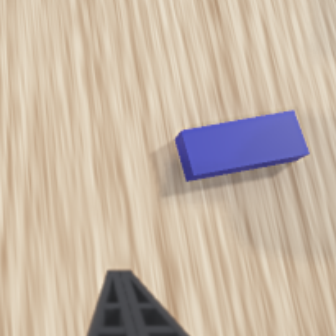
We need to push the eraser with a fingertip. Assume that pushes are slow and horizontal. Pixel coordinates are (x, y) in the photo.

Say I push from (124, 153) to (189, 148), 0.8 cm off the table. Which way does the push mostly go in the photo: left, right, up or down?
right

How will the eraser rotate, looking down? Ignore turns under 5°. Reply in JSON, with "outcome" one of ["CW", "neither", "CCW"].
{"outcome": "neither"}
